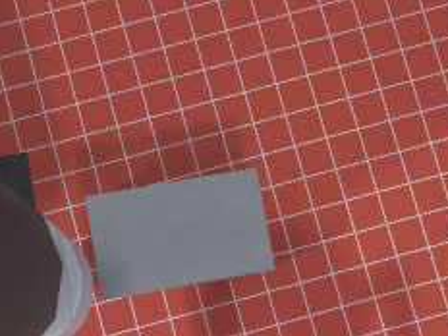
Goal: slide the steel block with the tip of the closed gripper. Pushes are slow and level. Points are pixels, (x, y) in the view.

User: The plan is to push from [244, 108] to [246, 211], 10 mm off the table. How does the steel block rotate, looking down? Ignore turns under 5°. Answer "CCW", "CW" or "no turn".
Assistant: CW
